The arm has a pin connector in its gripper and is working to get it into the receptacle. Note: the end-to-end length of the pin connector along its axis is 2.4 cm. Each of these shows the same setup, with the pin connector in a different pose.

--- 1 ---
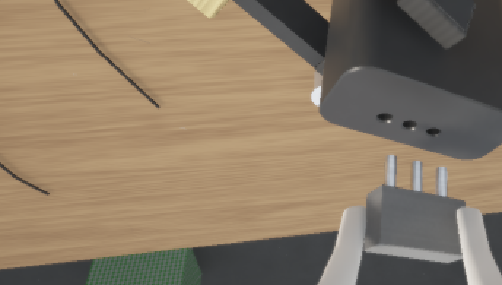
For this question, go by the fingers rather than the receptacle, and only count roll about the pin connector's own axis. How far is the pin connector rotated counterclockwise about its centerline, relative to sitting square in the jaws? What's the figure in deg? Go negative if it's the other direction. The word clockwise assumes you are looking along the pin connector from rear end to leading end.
-30
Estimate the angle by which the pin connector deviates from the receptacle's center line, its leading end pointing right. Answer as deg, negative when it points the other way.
1
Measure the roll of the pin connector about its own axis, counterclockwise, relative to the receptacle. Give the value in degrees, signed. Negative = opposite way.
-1
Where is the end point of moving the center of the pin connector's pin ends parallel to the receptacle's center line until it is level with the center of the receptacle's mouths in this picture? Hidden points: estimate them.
(416, 125)

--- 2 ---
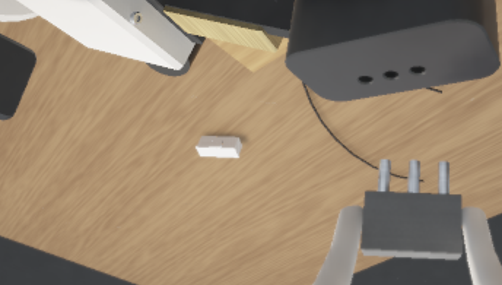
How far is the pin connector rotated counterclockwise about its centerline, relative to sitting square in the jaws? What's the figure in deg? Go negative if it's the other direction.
0
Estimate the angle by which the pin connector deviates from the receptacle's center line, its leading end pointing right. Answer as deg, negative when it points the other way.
1
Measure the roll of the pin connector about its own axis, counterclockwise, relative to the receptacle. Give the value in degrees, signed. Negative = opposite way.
-21
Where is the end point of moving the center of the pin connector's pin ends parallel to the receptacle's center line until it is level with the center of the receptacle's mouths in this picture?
(415, 89)

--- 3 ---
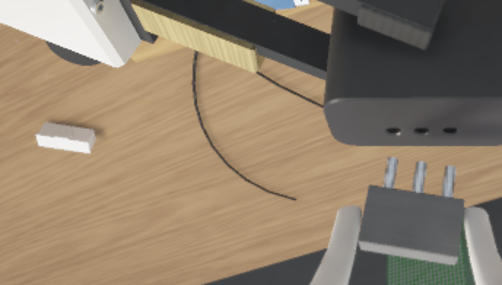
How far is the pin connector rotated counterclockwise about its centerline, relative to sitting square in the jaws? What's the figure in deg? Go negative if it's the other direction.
0
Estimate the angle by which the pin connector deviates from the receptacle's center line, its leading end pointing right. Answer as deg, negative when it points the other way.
8
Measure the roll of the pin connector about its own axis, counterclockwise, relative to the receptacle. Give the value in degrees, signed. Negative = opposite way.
-1
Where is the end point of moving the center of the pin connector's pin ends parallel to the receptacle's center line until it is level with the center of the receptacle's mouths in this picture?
(421, 131)

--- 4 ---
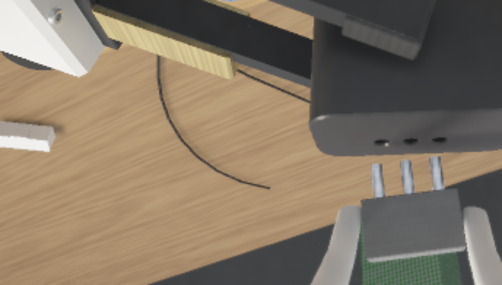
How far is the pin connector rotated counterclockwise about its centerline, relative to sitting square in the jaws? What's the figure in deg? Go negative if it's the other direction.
3
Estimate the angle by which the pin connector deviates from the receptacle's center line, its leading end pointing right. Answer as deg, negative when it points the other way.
-4
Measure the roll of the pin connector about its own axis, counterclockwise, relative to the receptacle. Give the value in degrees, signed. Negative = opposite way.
4
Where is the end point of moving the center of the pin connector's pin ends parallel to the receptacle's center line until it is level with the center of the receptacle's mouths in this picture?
(404, 142)

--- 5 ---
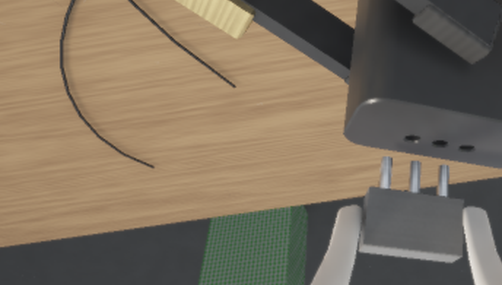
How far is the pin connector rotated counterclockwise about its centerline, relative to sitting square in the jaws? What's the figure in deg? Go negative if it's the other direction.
-12
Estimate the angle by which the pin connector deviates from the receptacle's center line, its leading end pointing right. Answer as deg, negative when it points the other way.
2
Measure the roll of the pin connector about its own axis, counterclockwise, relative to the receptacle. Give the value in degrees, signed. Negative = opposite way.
7
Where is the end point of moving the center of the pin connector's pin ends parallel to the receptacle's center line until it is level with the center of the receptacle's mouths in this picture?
(416, 146)

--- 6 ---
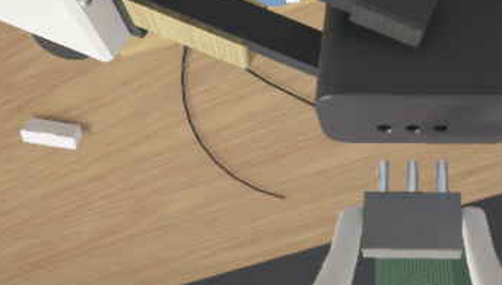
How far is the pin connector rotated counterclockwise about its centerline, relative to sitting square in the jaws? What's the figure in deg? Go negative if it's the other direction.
0
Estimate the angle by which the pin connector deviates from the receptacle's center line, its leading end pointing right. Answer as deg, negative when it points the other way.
0
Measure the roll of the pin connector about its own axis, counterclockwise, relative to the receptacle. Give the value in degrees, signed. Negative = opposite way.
0
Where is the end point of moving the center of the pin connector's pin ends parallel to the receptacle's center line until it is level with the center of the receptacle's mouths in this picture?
(412, 129)

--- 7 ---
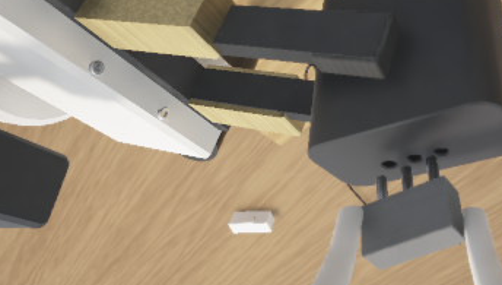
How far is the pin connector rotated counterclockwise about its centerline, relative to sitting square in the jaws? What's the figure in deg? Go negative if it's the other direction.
28
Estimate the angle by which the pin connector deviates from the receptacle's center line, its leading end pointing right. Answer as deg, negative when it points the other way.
-4
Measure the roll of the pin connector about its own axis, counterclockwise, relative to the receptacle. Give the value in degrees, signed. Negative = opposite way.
1
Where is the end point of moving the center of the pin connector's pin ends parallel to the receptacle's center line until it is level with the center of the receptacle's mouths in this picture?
(405, 163)

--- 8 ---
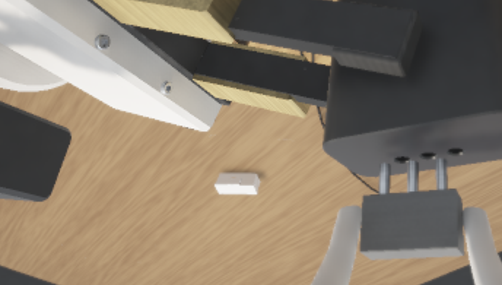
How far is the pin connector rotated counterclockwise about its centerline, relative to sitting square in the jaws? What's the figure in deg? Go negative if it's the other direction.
14
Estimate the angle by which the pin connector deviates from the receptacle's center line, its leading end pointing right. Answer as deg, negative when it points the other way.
0
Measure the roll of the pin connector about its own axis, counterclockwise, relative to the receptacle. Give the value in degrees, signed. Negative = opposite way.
-9
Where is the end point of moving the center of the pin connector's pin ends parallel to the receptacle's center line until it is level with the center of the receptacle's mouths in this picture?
(412, 153)
